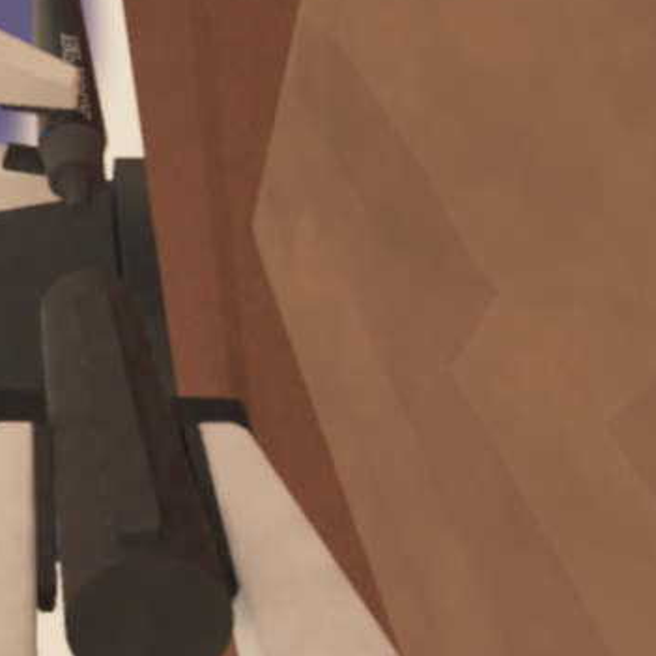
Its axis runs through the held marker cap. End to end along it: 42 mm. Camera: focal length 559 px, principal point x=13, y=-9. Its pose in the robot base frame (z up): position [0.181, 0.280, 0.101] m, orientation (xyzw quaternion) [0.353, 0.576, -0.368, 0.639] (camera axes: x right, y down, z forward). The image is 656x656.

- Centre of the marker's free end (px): x=80, y=208
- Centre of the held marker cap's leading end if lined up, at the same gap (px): x=87, y=272
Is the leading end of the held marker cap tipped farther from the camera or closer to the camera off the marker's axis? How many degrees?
18 degrees farther
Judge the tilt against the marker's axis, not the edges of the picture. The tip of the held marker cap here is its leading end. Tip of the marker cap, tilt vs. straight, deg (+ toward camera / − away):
-18°
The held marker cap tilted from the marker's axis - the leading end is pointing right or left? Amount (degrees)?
3 degrees left
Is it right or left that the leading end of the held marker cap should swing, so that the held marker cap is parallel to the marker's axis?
Right
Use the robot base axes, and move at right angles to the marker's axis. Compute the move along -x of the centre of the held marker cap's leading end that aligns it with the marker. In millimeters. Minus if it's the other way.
10.1
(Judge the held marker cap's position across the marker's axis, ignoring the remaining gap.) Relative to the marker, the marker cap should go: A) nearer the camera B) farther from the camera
A
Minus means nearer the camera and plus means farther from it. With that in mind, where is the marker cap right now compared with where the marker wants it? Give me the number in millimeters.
+10.1 mm
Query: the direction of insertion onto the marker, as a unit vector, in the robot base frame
[0.00, -1.00, 0.05]
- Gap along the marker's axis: 12.8 mm
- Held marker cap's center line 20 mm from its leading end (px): x=110, y=419
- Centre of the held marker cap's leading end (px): x=89, y=310
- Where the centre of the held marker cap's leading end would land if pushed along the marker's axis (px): x=82, y=245
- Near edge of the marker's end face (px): x=79, y=201
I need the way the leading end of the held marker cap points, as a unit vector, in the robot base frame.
[0.31, -0.95, 0.09]
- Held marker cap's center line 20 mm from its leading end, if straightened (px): x=105, y=451
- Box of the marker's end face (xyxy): [69, 201, 90, 215]
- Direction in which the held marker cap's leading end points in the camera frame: [-0.01, -0.18, 0.98]
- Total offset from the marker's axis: 10.1 mm
